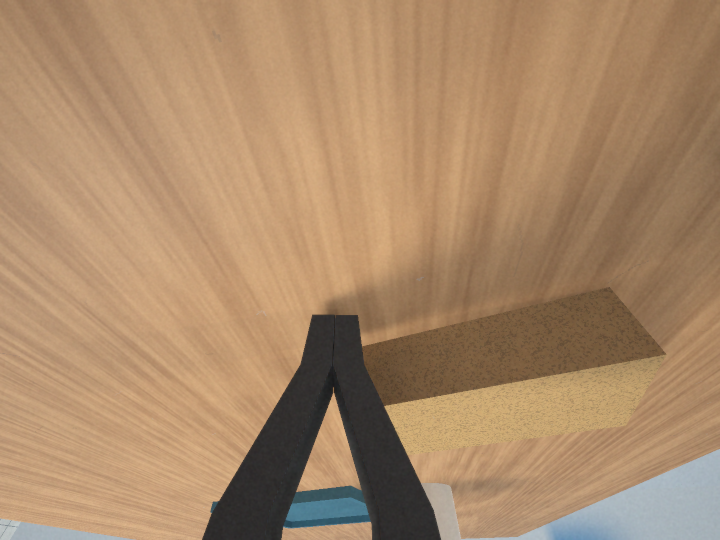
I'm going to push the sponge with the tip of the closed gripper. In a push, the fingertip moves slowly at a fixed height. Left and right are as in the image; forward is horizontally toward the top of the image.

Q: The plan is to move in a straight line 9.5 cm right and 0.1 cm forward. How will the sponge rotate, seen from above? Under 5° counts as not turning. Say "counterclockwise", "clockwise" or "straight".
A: clockwise
